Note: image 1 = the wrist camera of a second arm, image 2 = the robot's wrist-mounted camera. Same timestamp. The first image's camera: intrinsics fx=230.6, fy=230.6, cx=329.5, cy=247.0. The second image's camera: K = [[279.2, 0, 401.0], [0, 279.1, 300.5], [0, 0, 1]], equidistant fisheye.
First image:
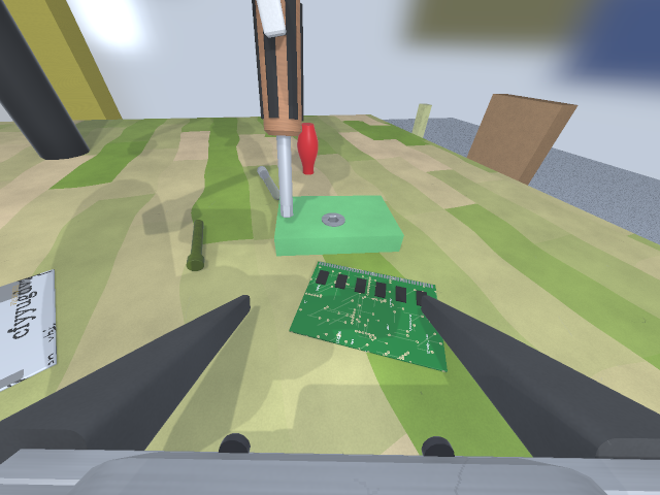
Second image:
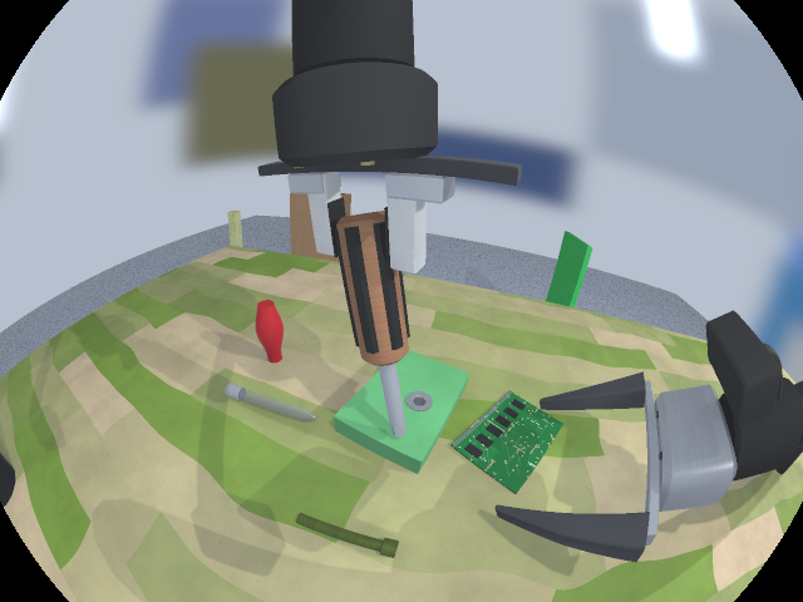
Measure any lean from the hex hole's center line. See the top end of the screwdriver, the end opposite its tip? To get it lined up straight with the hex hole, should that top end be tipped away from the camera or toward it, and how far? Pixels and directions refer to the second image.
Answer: Toward the camera, 6.0 degrees.
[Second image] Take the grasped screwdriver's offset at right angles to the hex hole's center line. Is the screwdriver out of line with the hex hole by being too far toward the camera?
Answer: Yes
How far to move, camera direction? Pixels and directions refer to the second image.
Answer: 38 mm away from the camera.
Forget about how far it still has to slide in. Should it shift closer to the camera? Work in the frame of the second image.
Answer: No
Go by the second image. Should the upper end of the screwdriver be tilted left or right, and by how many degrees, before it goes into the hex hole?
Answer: Right, 13.2 degrees
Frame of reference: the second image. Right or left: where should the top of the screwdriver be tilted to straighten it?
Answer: right
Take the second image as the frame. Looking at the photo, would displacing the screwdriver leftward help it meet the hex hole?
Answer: No
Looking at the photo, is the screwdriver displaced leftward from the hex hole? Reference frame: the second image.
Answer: Yes
